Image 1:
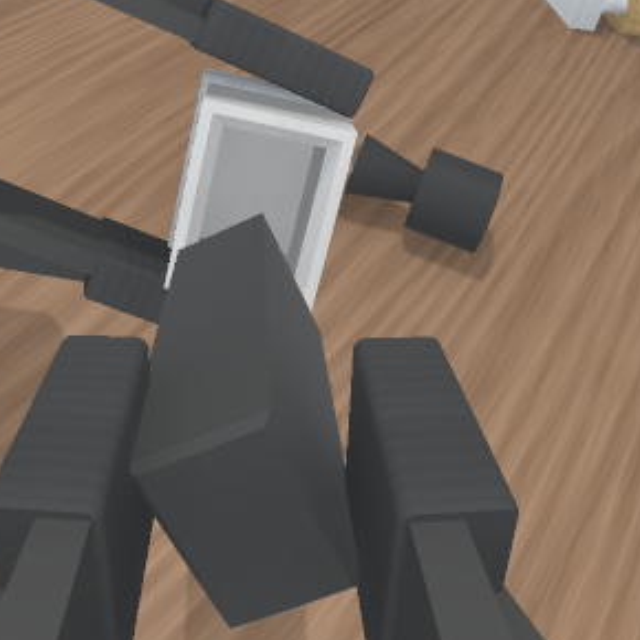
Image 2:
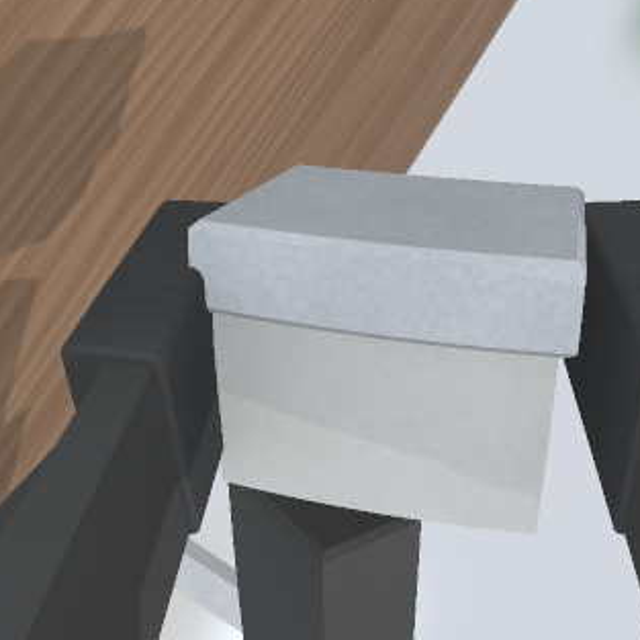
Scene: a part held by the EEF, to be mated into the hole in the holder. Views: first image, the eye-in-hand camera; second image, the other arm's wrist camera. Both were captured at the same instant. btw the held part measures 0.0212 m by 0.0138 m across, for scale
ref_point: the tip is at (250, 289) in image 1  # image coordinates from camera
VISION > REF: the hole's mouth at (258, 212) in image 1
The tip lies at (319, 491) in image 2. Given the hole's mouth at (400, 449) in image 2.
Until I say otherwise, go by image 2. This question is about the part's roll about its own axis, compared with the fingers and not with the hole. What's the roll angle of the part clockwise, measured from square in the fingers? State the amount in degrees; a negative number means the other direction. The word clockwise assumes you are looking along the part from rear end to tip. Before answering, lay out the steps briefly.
Across its tip, its midline runs from (277, 506) to (359, 475)
Square in the fingers, that would run from (293, 516) to (343, 467)
So it's rolled about 25° counterclockwise
So: -25
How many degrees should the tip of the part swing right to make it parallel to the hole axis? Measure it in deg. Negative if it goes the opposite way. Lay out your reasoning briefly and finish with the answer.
Tip at (319, 491)
20 mm back along its center line: (322, 603)
If it were straight, that would be at (322, 603)
The difference has a component of 0.1 px right
At about 7.61 px/mm, that's 0.1 / 7.61 = 0.0 mm
Its rear end leans asin(0.0 / 20) = 0° that way
So: 0
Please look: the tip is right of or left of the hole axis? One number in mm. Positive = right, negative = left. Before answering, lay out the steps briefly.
Tip at (319, 491), hole at (400, 449)
Gap along the axis ≈ 8.8 mm
Pushed straight in, it lands at (319, 431)
Its miss has a component of 81.5 px left
Scale that way ≈ 8.87 px/mm
Offset = 81.5 / 8.87 = 9.2 mm
So: -9.2
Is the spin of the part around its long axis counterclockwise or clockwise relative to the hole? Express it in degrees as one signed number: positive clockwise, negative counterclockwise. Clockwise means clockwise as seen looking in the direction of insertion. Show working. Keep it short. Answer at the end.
Across its tip, its midline runs from (277, 506) to (359, 475)
Matched to the hole, that would run from (303, 519) to (334, 465)
So it's rolled about 38° counterclockwise
So: -38
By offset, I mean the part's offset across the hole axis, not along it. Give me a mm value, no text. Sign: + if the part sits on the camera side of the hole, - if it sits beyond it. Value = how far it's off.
-3.4
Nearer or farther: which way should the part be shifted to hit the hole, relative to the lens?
Nearer
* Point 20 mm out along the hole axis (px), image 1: (259, 252)
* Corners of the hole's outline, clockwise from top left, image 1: (222, 127), (327, 151), (292, 292), (191, 271)
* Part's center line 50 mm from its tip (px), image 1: (249, 475)
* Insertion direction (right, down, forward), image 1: [0.01, -0.25, 0.97]
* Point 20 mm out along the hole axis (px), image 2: (395, 576)
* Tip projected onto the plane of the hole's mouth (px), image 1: (250, 270)
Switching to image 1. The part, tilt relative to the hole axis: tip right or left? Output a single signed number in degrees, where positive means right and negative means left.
0
